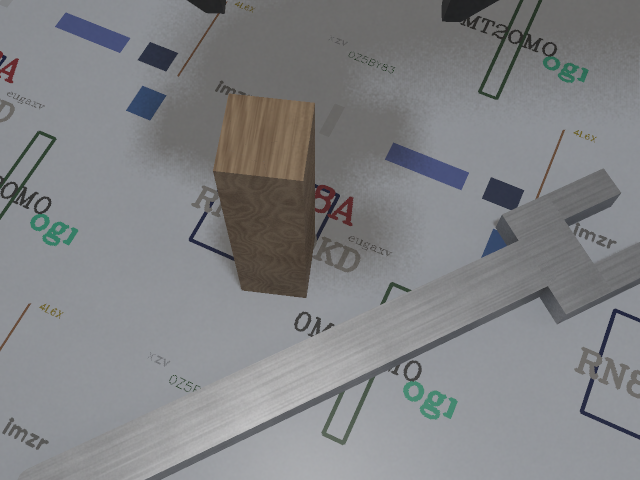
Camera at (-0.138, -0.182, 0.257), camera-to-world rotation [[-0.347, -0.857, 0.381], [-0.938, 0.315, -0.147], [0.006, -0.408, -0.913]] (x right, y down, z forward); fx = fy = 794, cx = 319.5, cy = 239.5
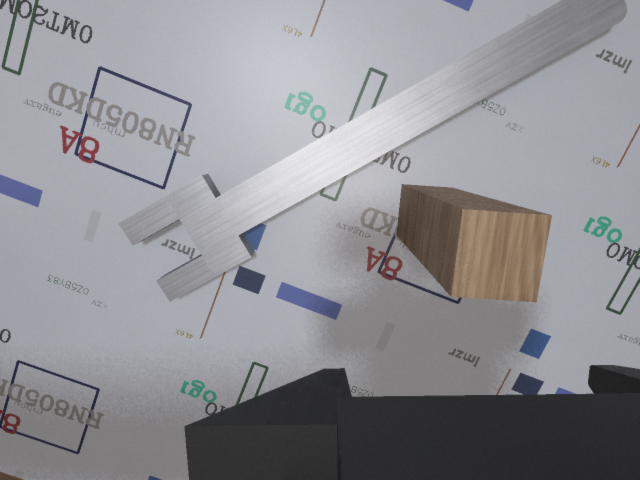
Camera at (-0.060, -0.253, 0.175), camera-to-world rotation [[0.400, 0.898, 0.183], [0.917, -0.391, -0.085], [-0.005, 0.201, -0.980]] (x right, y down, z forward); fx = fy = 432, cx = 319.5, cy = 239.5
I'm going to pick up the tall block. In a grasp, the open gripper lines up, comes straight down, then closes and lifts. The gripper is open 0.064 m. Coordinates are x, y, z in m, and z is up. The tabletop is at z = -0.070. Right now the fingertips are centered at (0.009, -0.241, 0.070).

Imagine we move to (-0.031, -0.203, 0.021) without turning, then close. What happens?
The fingers miss it, and close on air.

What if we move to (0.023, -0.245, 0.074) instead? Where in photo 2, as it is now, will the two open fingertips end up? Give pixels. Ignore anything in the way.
(353, 436) and (599, 433)

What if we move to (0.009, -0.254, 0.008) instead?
(307, 310) and (465, 308)

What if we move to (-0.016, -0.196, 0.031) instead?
(436, 204) and (629, 201)
